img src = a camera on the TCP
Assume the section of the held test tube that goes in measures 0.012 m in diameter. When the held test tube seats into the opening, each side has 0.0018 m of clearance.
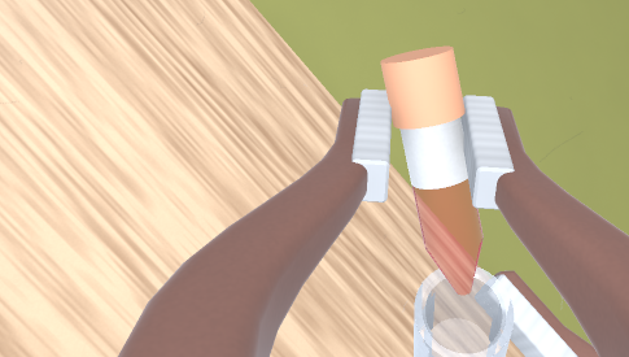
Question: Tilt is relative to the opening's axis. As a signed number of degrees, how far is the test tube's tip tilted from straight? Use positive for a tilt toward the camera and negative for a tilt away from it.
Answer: +35°
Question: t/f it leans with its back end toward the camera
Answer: false
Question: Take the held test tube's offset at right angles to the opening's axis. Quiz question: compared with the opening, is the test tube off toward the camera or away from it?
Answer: Away from it
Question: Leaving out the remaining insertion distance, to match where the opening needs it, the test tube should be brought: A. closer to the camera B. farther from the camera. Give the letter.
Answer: A
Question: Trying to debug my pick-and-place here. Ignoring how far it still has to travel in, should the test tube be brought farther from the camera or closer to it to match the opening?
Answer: Closer
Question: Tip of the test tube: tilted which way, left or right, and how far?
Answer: 17° to the right
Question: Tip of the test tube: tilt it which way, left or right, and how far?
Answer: 17° to the left
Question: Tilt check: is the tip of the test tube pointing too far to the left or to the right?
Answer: right
